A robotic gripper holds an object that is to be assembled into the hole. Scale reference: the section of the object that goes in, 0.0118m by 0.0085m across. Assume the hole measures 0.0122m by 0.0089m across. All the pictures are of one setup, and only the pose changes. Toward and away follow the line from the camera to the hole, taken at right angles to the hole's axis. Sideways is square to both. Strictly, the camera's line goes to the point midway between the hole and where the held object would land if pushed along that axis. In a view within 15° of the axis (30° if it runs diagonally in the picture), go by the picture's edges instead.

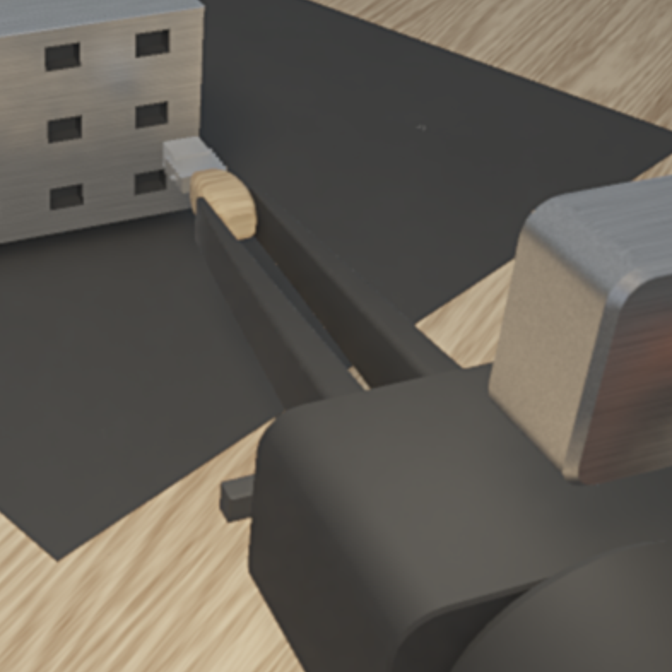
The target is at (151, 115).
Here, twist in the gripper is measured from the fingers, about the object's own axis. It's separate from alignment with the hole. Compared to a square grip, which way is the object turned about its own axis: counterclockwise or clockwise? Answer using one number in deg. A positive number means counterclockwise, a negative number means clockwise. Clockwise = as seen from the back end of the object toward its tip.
0
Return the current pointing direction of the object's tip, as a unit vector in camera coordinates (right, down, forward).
[-0.29, -0.52, 0.80]

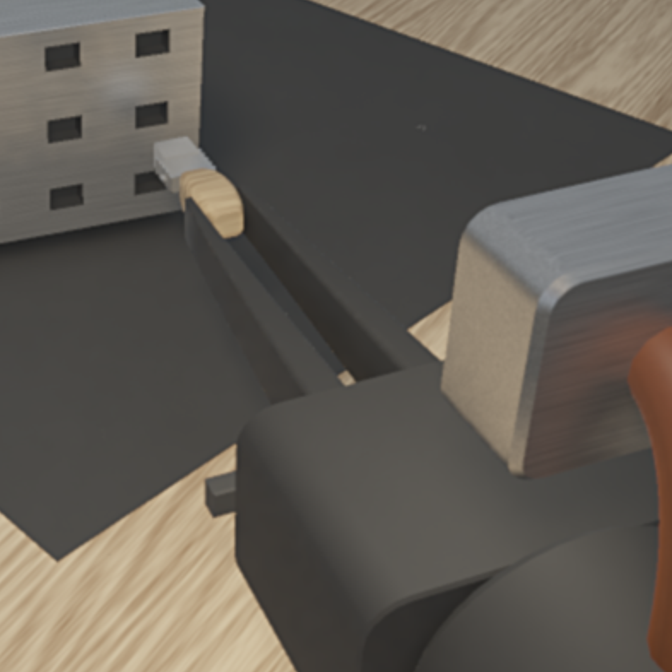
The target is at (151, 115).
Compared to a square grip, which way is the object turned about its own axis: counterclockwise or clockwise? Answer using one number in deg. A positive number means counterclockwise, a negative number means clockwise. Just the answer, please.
-1
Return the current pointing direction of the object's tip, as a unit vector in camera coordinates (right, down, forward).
[-0.29, -0.52, 0.80]

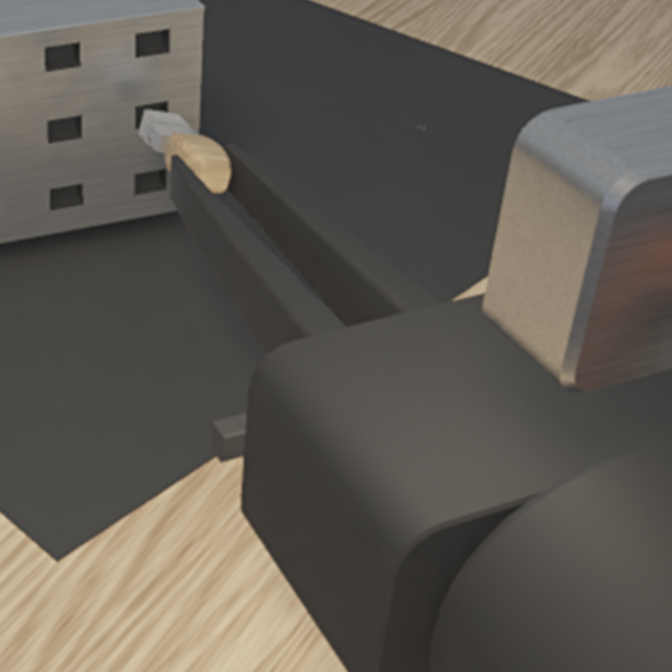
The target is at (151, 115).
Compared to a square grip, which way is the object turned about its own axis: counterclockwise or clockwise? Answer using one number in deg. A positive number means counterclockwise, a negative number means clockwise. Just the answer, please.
-17
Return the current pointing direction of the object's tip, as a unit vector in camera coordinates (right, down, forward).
[-0.28, -0.42, 0.86]

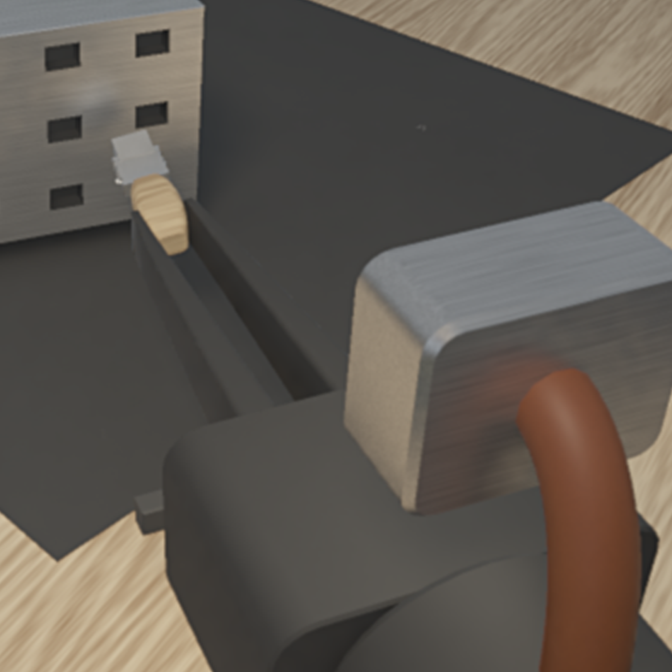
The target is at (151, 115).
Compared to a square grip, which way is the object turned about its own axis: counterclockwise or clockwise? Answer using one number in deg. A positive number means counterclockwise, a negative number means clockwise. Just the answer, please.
8
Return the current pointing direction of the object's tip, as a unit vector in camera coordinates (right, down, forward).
[-0.23, -0.69, 0.69]
